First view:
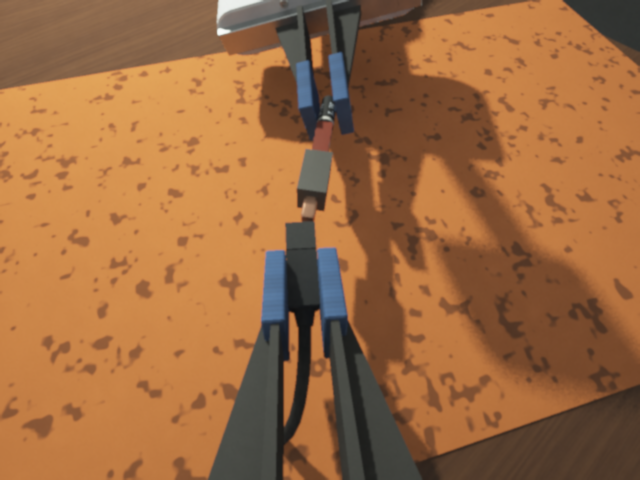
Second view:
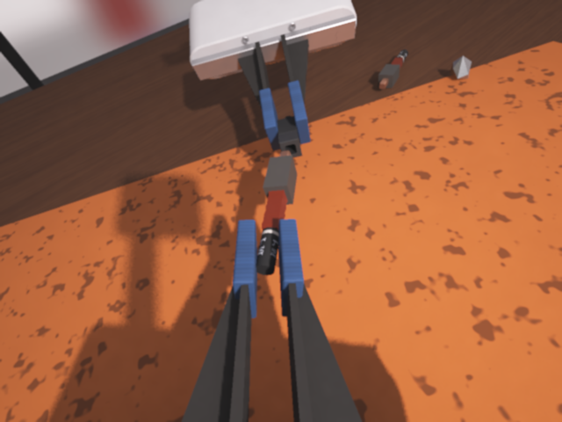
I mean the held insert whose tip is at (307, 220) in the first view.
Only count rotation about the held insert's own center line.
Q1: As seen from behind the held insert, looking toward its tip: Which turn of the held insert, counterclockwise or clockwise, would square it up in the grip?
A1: Clockwise
